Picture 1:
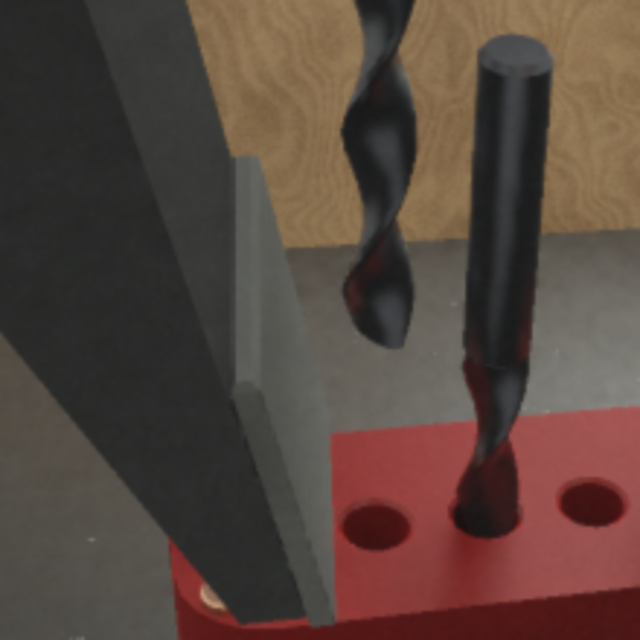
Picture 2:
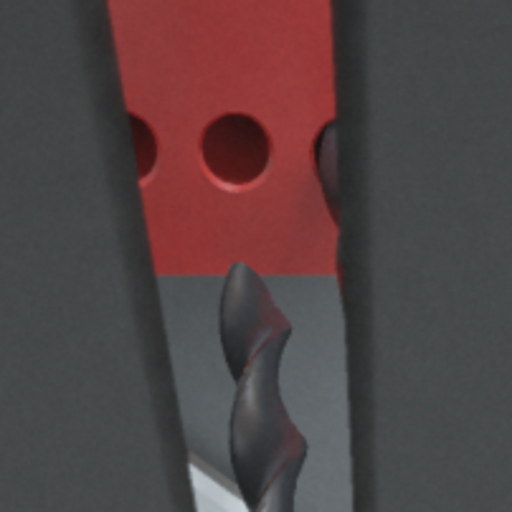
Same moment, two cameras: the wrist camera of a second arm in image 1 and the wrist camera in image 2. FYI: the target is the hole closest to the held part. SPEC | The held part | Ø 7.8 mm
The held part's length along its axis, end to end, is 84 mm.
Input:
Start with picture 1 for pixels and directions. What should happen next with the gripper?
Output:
It's lined up and straight, so slide it straight in.
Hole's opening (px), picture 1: (376, 524)
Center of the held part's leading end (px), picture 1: (377, 331)
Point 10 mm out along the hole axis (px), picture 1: (376, 462)
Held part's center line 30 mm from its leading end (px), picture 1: (379, 89)
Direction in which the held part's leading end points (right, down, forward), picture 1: [-0.11, 0.71, 0.70]
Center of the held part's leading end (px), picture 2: (251, 292)
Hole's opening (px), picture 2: (236, 152)
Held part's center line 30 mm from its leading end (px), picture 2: (271, 473)
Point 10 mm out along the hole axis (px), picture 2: (241, 197)
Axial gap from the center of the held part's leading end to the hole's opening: 29.2 mm
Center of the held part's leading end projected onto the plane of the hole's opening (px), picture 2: (236, 152)
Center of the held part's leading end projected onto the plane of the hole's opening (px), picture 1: (376, 523)
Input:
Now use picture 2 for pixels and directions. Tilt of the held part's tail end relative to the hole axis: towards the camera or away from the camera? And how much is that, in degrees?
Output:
0.0 degrees
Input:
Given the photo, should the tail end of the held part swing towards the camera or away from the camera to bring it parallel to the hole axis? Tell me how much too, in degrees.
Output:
0.0 degrees
